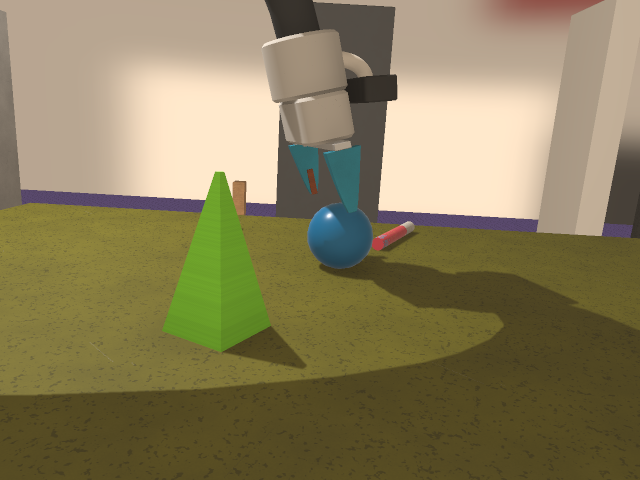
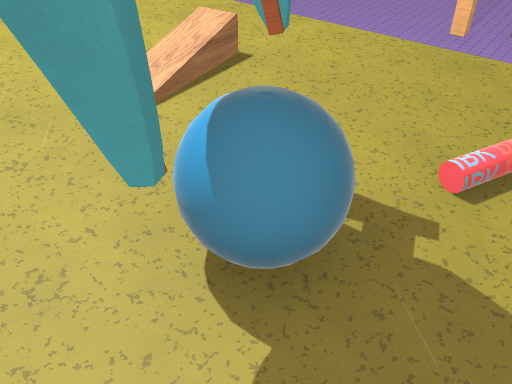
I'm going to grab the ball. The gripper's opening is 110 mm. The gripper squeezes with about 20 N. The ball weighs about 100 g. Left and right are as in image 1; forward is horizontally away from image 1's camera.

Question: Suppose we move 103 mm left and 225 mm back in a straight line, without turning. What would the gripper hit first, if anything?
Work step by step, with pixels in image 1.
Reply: Path of the gripper's tip: (330, 201) to (157, 249)
Height above the table: 70 mm to 70 mm
Nothing is in the way.
Answer: Nothing
